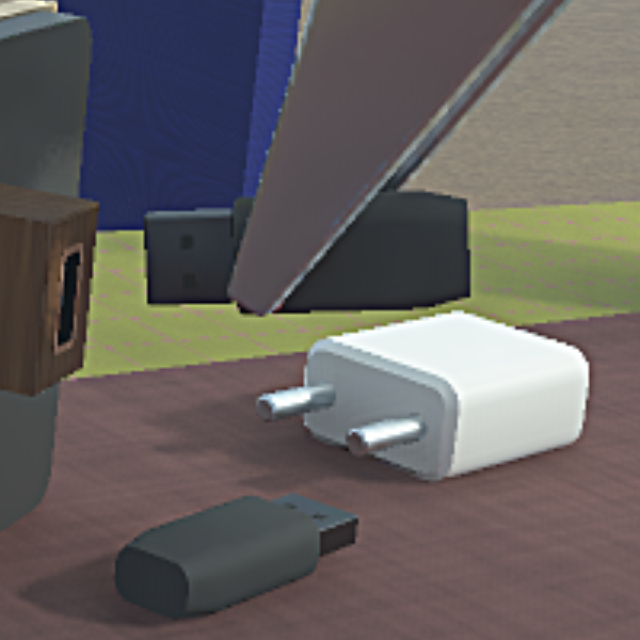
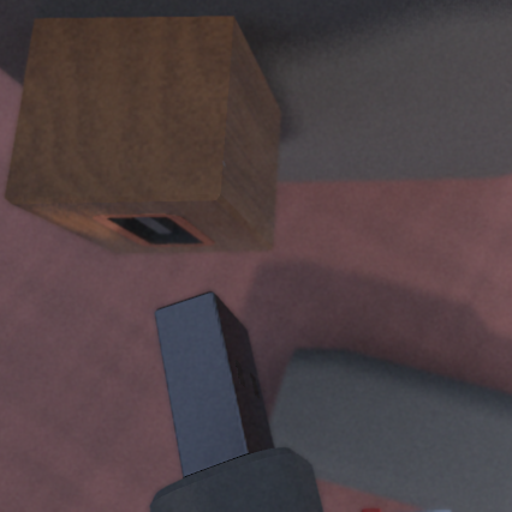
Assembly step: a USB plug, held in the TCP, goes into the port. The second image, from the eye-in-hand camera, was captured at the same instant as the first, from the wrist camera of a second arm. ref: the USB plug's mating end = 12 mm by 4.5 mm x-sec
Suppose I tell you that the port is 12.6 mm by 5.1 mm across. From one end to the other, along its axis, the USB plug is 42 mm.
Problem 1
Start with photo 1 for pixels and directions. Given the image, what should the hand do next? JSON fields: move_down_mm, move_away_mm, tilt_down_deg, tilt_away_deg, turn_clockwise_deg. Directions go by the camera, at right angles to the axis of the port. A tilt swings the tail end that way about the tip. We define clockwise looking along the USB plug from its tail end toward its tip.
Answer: {"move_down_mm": 7.3, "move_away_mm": -4.3, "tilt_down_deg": 13, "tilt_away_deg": -15, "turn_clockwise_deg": 0}
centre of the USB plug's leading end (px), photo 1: (146, 258)
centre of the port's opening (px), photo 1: (68, 298)
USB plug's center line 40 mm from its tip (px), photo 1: (450, 248)
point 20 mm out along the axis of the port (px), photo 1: (208, 327)
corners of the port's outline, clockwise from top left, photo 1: (65, 256), (80, 249), (71, 339), (56, 347)
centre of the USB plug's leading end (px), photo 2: (204, 318)
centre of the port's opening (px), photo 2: (159, 231)
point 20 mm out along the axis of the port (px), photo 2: (134, 478)
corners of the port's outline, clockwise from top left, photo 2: (104, 217), (167, 216), (205, 243), (152, 244)
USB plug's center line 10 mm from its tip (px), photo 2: (230, 448)
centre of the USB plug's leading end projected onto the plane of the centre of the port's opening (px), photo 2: (212, 216)
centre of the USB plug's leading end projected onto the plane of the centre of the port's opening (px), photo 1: (90, 247)
